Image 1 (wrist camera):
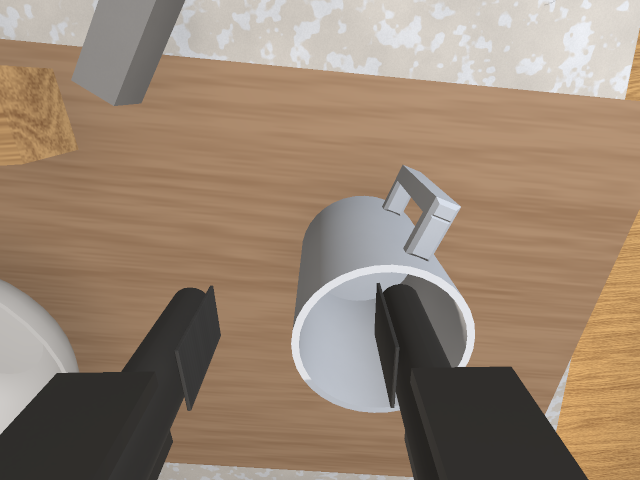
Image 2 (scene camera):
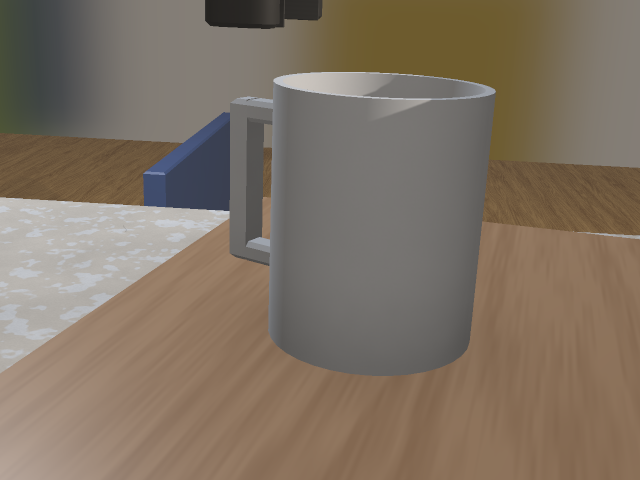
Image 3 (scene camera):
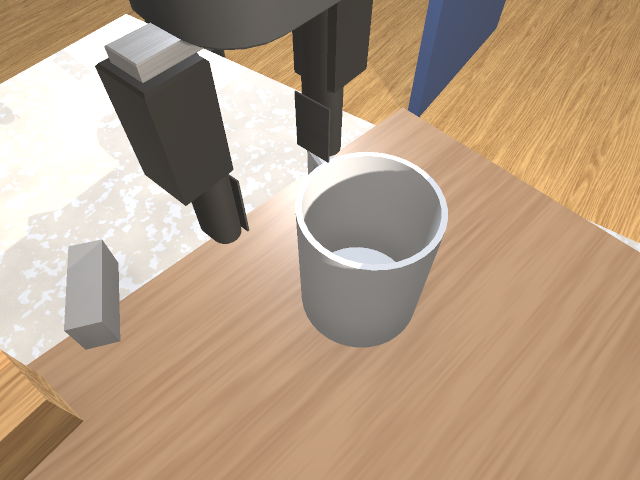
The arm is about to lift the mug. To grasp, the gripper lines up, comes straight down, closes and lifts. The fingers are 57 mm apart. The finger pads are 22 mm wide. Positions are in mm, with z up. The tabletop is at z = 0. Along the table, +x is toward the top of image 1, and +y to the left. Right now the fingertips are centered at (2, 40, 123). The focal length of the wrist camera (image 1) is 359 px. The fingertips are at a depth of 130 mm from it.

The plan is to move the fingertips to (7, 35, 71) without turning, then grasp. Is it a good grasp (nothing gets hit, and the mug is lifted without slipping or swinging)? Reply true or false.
false

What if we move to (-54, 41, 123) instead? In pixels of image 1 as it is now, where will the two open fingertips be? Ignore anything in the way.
(229, 421) and (364, 419)

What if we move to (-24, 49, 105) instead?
(213, 336) and (344, 334)
